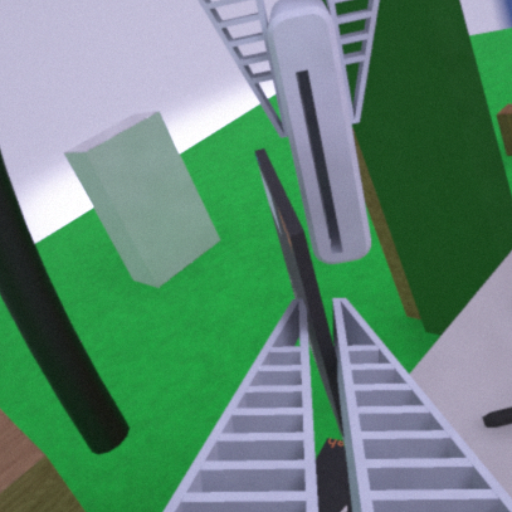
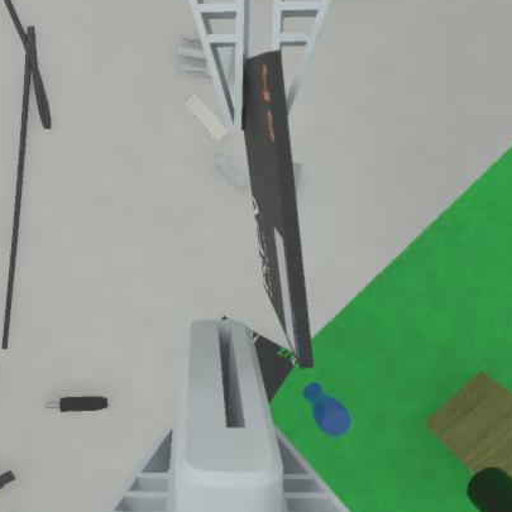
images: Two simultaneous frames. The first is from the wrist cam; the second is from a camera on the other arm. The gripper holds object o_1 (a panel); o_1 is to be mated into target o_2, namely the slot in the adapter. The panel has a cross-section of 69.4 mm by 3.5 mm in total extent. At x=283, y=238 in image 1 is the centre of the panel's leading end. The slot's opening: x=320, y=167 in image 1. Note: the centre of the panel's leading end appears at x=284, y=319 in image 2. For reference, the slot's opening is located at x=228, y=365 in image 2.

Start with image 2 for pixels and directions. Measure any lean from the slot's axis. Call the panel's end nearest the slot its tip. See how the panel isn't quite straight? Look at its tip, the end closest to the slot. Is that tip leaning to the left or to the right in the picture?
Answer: Right
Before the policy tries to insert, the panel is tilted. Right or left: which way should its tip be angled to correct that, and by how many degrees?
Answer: Left, 9 degrees
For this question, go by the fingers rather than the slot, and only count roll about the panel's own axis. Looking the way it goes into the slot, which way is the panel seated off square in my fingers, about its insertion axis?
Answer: Counterclockwise
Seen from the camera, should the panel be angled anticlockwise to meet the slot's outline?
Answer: No
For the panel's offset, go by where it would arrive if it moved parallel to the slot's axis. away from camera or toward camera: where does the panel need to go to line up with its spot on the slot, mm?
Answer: toward camera, 23.7 mm
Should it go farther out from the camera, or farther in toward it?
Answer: Farther in toward the camera, 23.7 mm.
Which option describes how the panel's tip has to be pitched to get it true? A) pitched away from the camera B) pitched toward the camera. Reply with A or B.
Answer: B
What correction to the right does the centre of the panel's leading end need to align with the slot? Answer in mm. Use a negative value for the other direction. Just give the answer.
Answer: -15.7
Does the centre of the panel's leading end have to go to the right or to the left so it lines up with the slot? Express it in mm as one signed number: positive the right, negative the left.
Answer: -15.7
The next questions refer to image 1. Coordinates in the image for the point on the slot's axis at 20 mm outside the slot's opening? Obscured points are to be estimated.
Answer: x=324, y=189
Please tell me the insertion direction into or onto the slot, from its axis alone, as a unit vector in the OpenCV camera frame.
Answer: [0.02, -0.39, 0.92]
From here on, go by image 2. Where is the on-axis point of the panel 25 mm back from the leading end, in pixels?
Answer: x=275, y=241
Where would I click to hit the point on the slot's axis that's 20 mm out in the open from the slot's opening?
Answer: x=230, y=296
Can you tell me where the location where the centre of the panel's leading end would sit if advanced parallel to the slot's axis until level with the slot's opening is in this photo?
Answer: x=283, y=337
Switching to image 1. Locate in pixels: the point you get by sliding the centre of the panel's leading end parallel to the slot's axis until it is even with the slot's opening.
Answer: x=283, y=231
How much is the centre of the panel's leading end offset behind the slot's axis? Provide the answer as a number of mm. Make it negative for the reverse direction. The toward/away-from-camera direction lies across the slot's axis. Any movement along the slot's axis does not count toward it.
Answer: 24.2
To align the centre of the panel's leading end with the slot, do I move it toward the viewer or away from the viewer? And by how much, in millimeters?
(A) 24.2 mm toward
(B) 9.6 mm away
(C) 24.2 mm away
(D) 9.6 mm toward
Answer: A
